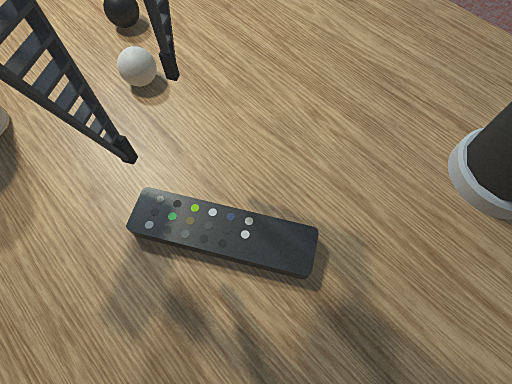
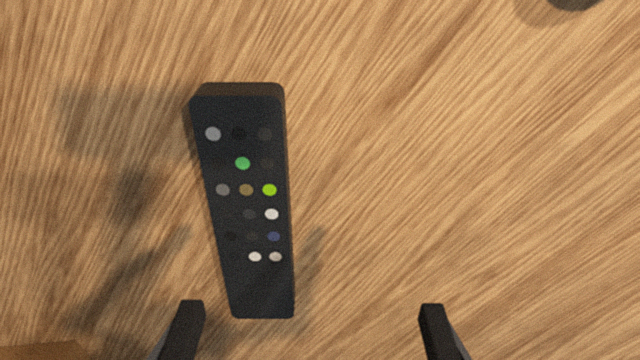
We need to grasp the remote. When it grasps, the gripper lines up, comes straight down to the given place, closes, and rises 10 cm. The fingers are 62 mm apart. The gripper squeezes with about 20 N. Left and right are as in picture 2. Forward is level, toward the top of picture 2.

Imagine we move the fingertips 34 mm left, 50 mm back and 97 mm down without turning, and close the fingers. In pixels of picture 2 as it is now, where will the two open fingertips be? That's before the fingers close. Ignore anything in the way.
[202, 222] and [310, 224]

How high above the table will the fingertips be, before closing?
8 mm

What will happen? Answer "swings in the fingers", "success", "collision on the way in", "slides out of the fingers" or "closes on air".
success

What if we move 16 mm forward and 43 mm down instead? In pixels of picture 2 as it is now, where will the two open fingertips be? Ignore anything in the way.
[227, 179] and [399, 182]

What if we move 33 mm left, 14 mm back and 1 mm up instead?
[105, 338] and [306, 340]

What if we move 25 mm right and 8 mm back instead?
[293, 323] and [498, 326]

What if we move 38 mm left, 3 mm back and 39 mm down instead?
[131, 225] and [294, 228]

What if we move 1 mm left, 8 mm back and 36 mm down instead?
[231, 240] and [393, 243]

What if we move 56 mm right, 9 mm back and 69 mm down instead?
[371, 192] and [507, 195]

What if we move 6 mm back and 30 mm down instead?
[228, 247] and [398, 250]

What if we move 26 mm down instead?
[224, 243] and [402, 246]
